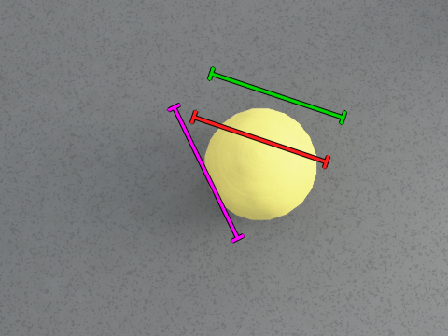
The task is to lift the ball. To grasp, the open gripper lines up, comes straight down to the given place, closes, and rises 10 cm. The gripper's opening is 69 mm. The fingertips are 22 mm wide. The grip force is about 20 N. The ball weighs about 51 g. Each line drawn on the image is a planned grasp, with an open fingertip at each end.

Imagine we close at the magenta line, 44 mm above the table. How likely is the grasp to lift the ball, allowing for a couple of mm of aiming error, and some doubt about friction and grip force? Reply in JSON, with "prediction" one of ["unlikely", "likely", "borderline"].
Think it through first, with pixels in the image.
Open fingertips: [174, 107] and [237, 238]
Way in: clear.
The fingers overlap it by 5 mm from their tips.
They meet a corner or a slope.
That's too steep for friction to hold.
Answer: {"prediction": "unlikely"}
